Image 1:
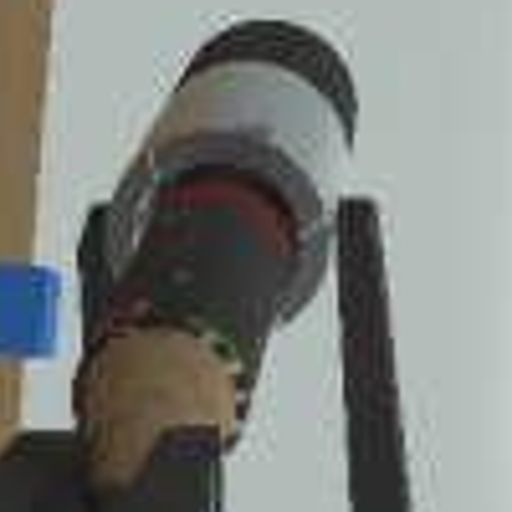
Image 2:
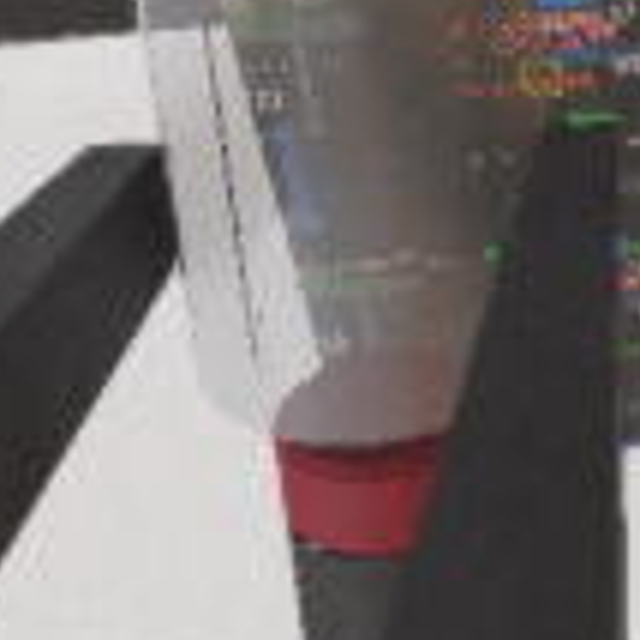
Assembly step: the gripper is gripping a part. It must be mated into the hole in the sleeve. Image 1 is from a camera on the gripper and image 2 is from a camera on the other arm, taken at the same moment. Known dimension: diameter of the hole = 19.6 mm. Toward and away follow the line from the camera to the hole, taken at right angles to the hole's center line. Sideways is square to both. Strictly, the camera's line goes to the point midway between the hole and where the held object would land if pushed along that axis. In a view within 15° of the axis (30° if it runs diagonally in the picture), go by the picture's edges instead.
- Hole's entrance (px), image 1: (217, 239)
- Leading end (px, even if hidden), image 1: (217, 249)
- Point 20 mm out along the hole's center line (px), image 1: (198, 289)
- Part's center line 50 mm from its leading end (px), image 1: (161, 396)
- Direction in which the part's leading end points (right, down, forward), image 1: [-0.05, -0.29, 0.95]
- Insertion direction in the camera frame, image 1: [-0.05, -0.29, 0.95]
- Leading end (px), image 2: (382, 404)
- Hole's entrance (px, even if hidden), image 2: (381, 334)
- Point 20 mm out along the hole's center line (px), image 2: (406, 539)
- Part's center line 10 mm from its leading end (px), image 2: (394, 506)
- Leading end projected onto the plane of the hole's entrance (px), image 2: (372, 327)
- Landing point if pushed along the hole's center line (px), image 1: (223, 232)
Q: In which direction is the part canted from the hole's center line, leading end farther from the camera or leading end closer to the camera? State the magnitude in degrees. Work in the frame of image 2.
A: 0°
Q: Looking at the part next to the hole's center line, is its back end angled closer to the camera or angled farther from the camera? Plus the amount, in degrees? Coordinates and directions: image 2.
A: 0°
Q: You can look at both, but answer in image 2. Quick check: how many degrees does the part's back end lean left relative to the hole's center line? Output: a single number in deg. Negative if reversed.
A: 0
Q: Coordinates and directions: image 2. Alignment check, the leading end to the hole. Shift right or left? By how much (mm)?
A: Right, 0.6 mm
